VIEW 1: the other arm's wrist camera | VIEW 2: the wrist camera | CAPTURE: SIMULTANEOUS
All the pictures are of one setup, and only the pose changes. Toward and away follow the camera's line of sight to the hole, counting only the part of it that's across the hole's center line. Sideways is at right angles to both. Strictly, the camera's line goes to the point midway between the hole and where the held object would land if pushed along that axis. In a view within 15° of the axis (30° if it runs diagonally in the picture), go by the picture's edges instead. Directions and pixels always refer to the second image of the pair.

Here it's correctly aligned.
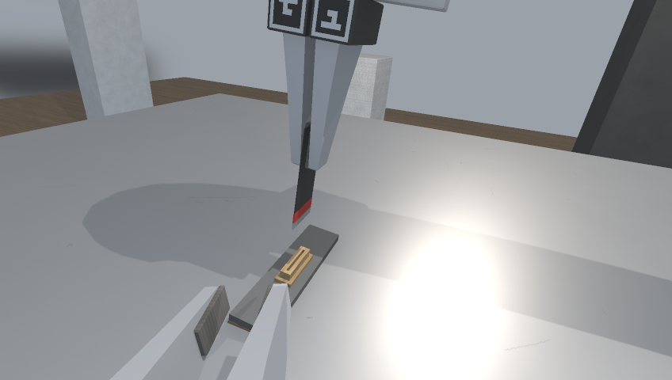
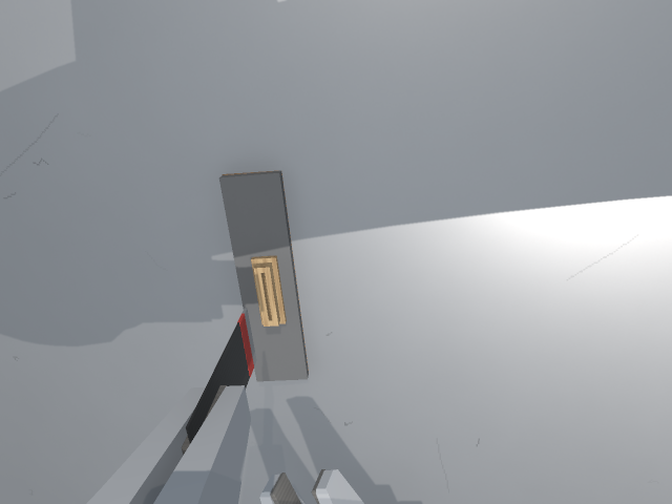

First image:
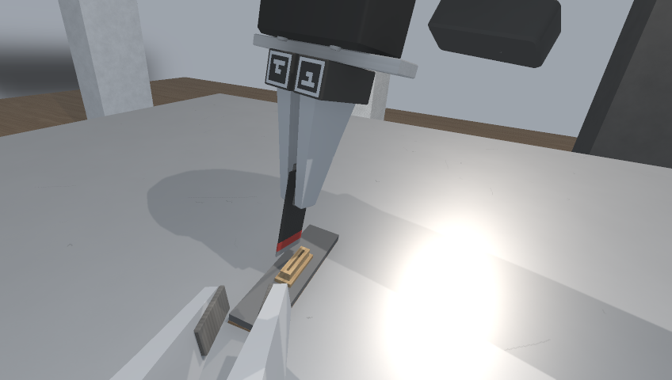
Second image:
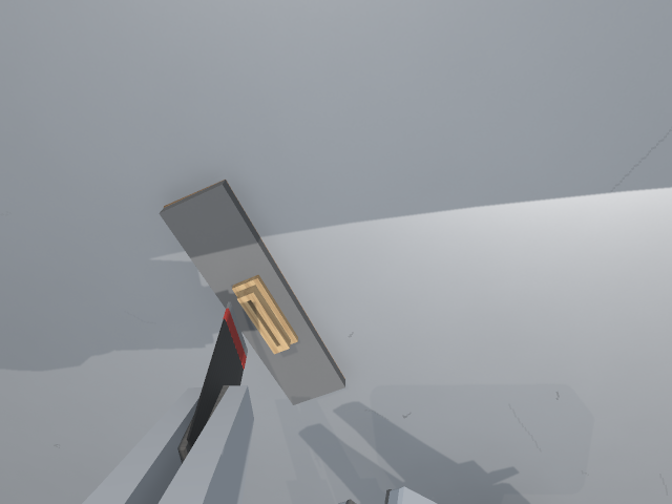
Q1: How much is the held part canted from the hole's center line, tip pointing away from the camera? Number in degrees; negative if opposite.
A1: 2
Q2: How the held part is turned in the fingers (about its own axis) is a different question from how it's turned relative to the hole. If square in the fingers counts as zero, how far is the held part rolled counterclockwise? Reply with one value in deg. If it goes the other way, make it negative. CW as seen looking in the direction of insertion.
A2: 5

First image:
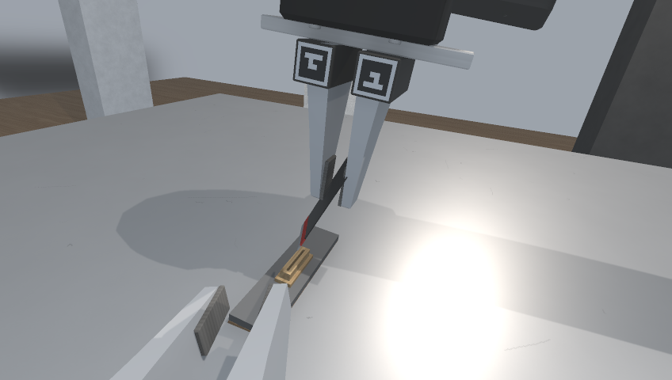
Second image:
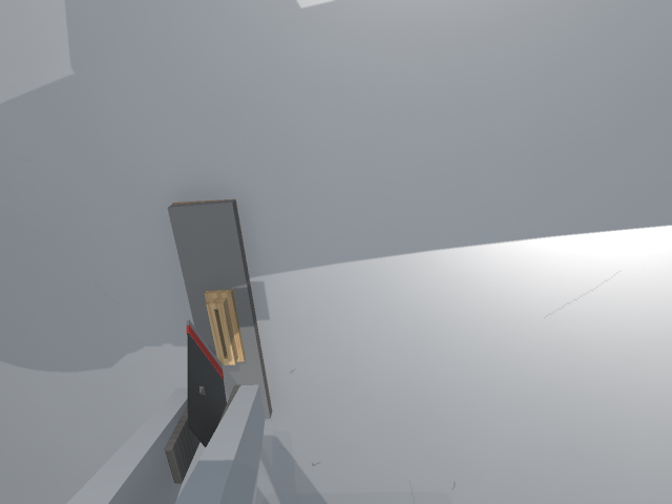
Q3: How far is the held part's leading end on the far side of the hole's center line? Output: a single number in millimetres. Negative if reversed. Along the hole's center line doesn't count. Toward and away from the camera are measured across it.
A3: -3.1
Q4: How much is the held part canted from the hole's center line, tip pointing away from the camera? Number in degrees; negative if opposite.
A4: 14
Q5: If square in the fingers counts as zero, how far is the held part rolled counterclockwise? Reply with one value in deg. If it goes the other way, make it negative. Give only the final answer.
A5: 21

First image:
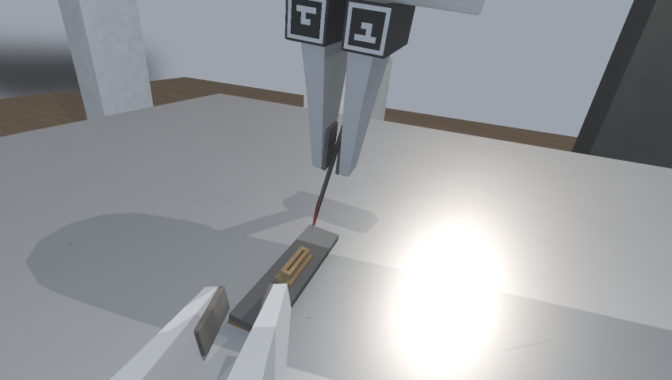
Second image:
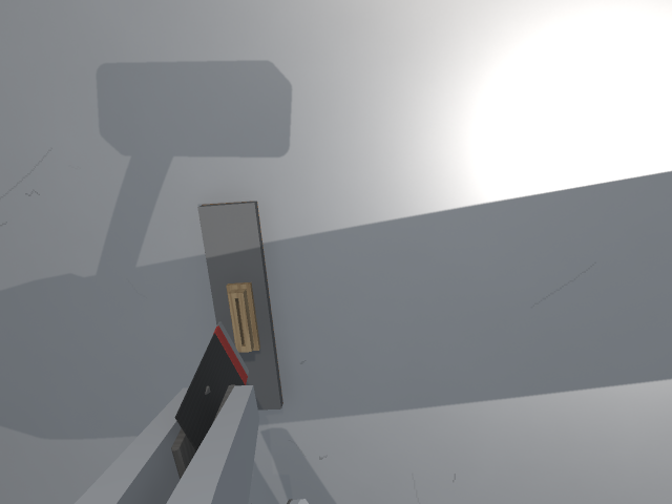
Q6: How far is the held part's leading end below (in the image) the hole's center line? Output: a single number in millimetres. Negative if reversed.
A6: -4.0
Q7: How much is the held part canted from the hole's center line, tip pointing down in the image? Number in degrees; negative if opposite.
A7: 1
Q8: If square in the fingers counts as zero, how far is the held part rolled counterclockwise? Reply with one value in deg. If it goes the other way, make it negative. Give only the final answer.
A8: 20

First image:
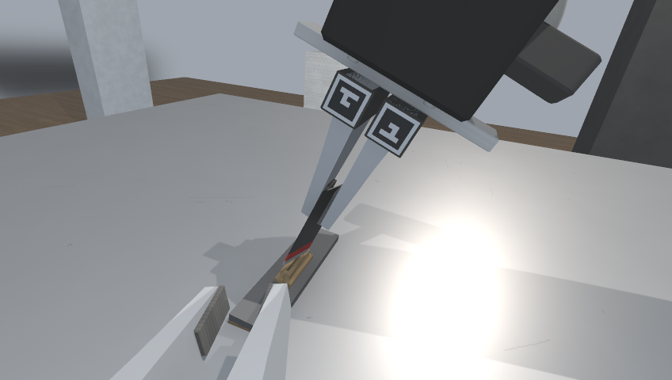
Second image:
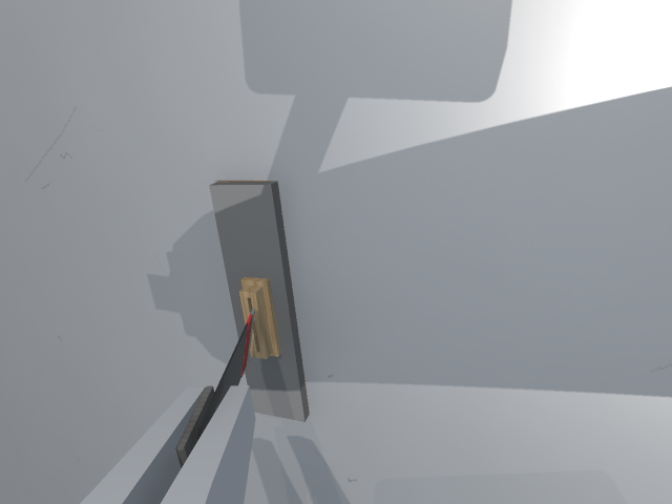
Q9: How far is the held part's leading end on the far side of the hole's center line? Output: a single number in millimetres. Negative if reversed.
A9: 1.3
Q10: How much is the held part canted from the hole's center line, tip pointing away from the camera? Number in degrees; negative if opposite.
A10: 12
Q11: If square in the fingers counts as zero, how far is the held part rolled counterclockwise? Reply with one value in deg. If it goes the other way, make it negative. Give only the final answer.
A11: -16

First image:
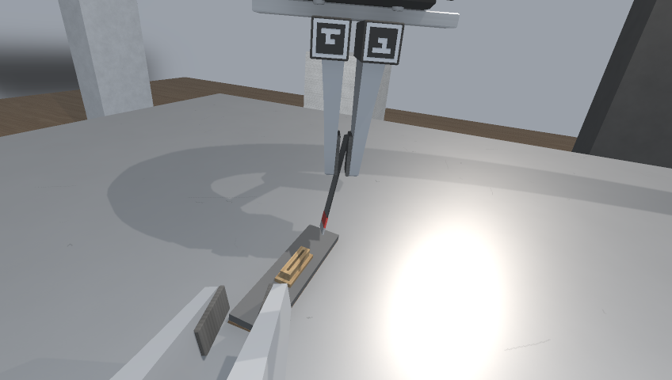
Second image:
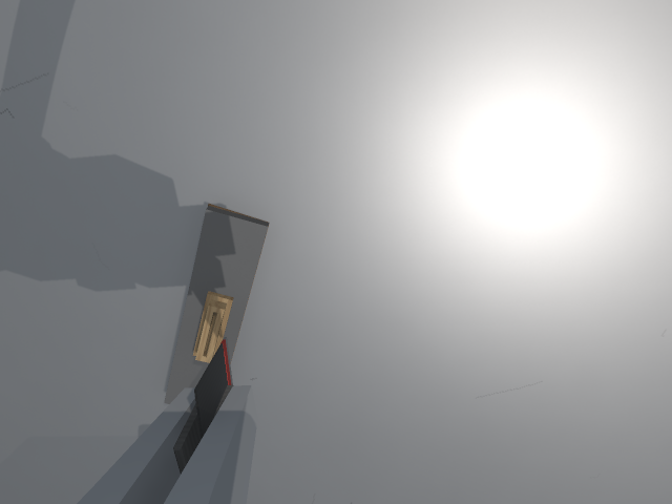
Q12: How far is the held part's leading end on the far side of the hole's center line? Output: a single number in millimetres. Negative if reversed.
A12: -6.1
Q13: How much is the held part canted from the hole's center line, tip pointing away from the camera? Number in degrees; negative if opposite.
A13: 22
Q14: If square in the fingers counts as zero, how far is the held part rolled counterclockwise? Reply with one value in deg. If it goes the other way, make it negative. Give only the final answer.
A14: 3
